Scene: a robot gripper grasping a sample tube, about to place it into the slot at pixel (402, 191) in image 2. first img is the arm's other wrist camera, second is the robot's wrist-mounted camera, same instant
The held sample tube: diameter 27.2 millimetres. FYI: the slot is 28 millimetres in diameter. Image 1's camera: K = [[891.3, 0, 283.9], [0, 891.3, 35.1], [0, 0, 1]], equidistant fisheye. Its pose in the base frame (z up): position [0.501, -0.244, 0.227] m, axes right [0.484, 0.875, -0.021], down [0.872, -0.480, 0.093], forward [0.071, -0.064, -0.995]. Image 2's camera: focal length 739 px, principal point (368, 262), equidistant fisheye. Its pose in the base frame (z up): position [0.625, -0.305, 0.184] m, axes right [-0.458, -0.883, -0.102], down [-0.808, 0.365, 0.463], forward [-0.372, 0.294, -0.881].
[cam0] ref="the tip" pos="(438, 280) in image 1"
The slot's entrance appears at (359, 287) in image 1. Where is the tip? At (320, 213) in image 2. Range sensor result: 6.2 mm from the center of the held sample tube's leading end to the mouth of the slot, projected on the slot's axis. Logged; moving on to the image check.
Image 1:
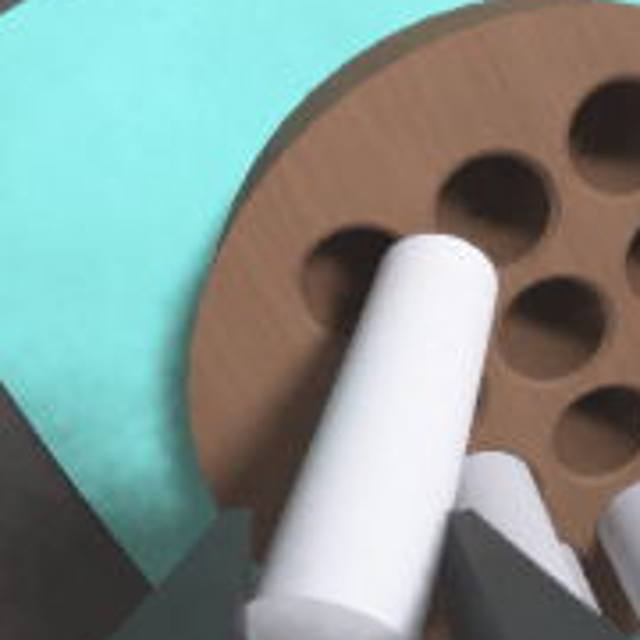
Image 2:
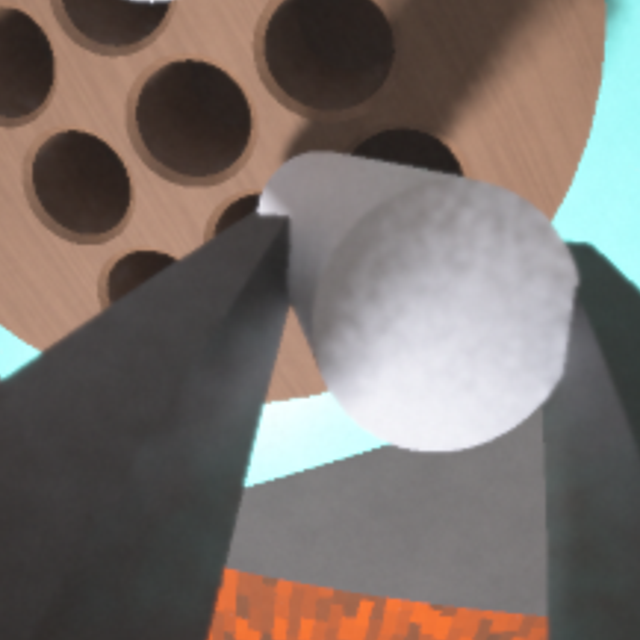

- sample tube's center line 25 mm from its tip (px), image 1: (417, 354)
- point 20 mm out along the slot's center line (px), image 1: (365, 321)
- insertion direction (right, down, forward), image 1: [0.02, -0.09, 1.00]
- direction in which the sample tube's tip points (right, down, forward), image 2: [-0.20, -0.17, 0.96]
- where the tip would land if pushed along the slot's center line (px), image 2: (324, 202)
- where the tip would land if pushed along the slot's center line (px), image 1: (434, 270)
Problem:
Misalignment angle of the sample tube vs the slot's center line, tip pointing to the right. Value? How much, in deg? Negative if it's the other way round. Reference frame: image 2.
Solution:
-12
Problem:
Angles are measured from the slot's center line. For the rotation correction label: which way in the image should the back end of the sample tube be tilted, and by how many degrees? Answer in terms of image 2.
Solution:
Left, 12°
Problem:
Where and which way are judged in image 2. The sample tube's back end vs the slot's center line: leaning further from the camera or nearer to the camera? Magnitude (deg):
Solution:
nearer, 22°
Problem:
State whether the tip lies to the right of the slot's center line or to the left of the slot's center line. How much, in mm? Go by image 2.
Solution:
left, 16.0 mm
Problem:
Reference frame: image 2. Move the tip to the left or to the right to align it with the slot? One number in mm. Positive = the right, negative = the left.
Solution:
+16.0
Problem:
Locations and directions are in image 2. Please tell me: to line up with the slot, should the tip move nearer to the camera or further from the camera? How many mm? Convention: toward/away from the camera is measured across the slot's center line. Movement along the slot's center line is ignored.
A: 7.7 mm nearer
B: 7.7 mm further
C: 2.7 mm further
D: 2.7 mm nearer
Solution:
A
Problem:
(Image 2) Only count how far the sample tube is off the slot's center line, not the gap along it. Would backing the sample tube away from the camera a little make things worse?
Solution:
Yes
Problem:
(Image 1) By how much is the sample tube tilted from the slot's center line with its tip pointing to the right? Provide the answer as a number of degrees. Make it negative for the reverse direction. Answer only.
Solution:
+21
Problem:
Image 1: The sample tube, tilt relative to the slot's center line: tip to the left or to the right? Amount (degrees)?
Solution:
right, 21°
